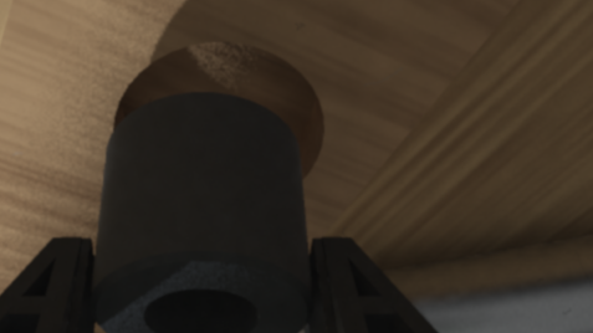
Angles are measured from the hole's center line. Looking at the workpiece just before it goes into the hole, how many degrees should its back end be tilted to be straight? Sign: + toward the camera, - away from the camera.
+11°
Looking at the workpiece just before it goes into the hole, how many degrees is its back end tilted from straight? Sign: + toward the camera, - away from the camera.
-11°
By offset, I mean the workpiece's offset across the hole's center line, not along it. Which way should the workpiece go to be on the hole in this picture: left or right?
right
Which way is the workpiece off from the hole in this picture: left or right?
left
